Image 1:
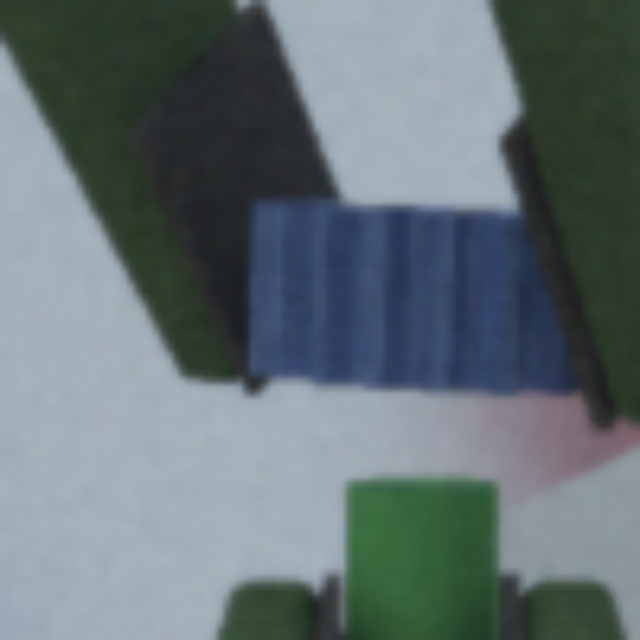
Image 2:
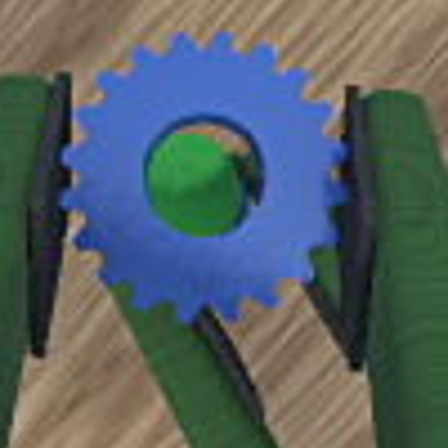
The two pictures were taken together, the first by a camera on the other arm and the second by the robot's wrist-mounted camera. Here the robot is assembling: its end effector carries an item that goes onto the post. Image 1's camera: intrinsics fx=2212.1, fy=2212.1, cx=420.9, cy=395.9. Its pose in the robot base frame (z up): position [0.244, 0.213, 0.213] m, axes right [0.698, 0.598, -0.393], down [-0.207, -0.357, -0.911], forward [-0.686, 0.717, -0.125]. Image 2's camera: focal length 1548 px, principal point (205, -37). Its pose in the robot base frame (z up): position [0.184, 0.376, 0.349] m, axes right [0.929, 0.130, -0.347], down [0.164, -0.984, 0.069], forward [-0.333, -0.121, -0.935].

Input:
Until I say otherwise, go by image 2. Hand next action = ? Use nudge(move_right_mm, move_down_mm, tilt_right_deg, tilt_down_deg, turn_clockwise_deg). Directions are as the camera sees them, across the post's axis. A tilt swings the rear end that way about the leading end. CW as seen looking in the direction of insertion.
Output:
nudge(-2.3, -0.2, -2, 0, 0)
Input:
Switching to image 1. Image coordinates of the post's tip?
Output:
(421, 484)
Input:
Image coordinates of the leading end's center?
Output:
(446, 376)
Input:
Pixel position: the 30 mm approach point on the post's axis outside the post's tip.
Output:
(421, 83)
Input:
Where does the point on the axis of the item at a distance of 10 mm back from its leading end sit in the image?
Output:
(451, 241)
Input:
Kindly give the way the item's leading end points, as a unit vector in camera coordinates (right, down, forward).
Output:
[-0.04, 0.99, 0.10]
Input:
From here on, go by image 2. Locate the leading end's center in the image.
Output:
(204, 181)
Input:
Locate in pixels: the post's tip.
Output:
(187, 183)
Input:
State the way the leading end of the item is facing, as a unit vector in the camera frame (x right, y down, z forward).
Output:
[0.00, 0.19, 0.98]
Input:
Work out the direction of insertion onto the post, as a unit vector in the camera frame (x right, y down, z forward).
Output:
[0.04, 0.19, 0.98]
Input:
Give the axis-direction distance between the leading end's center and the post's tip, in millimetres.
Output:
8 mm
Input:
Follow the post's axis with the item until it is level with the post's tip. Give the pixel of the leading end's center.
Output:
(207, 185)
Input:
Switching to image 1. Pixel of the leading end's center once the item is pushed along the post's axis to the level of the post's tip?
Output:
(446, 486)
